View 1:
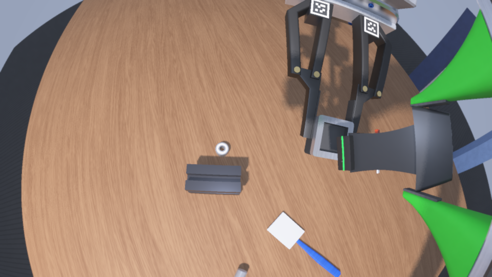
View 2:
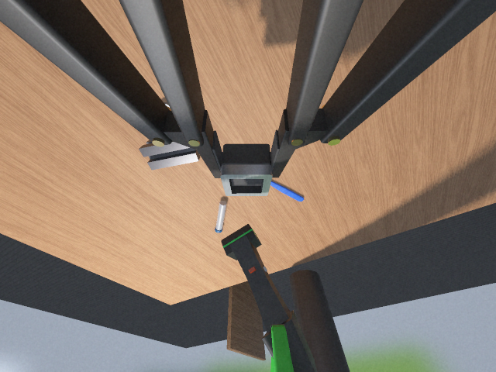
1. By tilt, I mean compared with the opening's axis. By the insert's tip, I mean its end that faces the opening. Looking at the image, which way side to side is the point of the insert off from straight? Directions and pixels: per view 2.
Left
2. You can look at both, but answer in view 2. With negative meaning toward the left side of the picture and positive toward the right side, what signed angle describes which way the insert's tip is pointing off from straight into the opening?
-27°
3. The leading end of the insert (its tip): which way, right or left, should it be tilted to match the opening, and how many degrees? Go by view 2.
Right, 27°
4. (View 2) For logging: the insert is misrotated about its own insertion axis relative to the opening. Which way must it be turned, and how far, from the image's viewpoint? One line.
clockwise 12 degrees
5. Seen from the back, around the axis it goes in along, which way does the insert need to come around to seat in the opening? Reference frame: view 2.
Clockwise
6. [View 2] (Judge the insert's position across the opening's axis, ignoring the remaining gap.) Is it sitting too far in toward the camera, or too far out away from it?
Too far out away from it
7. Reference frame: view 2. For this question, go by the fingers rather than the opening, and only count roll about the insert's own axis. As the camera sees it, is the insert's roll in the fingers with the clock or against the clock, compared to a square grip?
against the clock
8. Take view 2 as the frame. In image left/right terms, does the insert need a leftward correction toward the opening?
No
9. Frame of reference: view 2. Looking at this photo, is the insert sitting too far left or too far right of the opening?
It's sitting too far left.
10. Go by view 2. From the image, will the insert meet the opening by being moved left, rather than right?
No
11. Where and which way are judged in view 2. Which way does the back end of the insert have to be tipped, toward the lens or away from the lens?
Away from the lens
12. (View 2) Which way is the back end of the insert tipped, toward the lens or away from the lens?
Toward the lens
